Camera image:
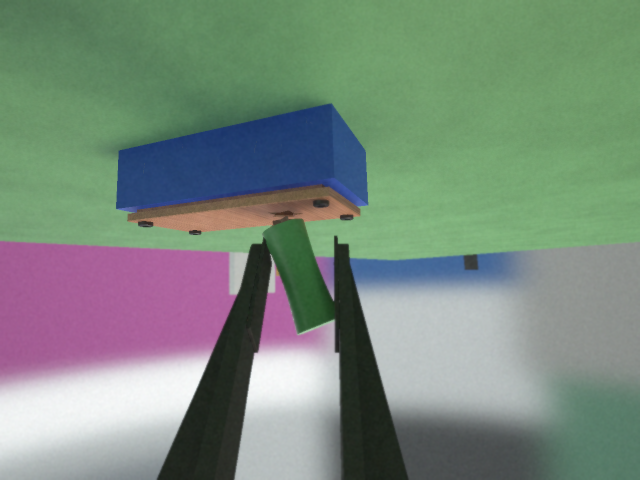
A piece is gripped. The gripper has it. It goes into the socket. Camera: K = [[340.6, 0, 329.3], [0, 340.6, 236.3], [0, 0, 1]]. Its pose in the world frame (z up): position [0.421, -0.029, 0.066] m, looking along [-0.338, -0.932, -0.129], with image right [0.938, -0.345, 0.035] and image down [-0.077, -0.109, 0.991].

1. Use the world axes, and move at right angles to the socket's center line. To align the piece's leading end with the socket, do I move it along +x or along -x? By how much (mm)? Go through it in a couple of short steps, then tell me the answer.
Move right ≈ 2.1 mm, along [0.89, -0.47, 0.00]
Move to the far side ≈ 3.4 mm, along [-0.47, -0.89, 0.00]
x: 2.1 × 0.89 + 3.4 × -0.47 = 0.3 mm
=> +x, 0.3 mm
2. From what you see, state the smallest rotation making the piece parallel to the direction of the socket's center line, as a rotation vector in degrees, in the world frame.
[0, -21, 0]
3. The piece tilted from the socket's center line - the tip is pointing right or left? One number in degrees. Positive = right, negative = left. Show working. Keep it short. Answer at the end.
Tip at [280, 221]
30 mm back along its center line: [303, 284]
If it were straight, that would be at [281, 289]
The difference has a component of 21.8 px right
At about 2.33 px/mm, that's 21.8 / 2.33 = 9.4 mm
Its tail end leans asin(9.4 / 30) = 18° that way, so its tip points left
=> -18
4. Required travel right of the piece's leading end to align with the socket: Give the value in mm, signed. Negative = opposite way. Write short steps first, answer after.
Tip at [280, 221], socket at [285, 214]
Gap along the axis ≈ 4.0 mm
Pushed straight in, it lands at [280, 212]
Its miss has a component of 4.8 px left
Scale that way ≈ 2.22 px/mm
Offset = 4.8 / 2.22 = 2.2 mm
=> 2.2
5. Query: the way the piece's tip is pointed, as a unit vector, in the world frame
[-0.36, -0.01, -0.93]
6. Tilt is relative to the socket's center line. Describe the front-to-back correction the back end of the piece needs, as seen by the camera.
Leaning away from the camera
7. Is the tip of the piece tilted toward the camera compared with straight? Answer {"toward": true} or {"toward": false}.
{"toward": false}
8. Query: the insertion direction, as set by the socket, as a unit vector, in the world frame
[0.00, 0.00, -1.00]
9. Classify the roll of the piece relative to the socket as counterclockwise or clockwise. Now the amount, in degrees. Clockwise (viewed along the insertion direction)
clockwise, 24°
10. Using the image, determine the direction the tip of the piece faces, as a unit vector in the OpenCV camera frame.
[-0.36, -0.90, 0.25]
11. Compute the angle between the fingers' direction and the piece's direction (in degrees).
36°
